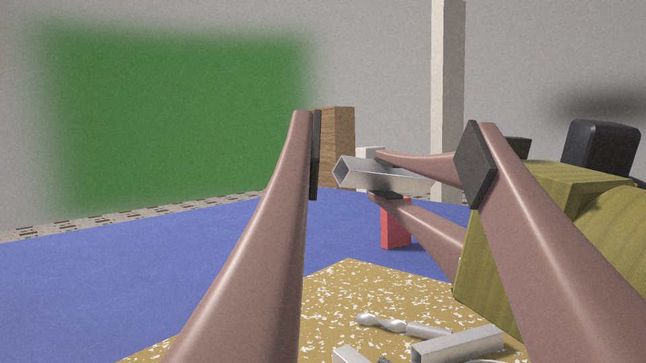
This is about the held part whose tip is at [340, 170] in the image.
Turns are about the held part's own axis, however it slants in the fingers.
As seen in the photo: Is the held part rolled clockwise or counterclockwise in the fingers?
Clockwise
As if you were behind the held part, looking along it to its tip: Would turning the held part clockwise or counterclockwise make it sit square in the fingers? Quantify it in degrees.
Clockwise, 26°
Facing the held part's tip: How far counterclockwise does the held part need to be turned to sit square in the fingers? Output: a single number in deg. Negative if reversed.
26
